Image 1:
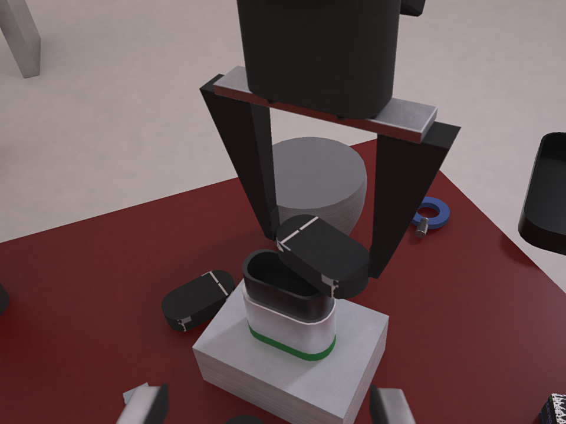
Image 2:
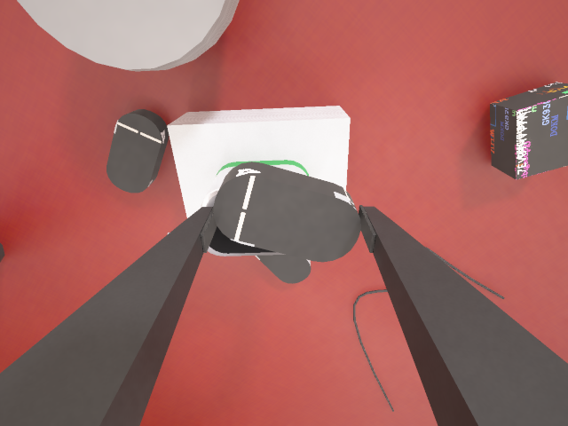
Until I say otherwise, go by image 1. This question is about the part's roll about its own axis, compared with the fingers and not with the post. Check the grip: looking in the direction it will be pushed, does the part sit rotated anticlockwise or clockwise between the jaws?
It sits rotated clockwise between the jaws.
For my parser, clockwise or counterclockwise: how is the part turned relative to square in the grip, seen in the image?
clockwise
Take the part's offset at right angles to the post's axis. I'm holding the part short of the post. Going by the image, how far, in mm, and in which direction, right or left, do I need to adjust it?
22.2 mm, left
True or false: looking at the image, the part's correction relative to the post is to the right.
False
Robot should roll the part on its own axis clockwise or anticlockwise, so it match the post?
anticlockwise
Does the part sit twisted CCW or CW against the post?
It sits twisted 19° CW.
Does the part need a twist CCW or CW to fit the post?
It needs a 19° twist CCW.
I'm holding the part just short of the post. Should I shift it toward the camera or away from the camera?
I should shift it toward the camera.
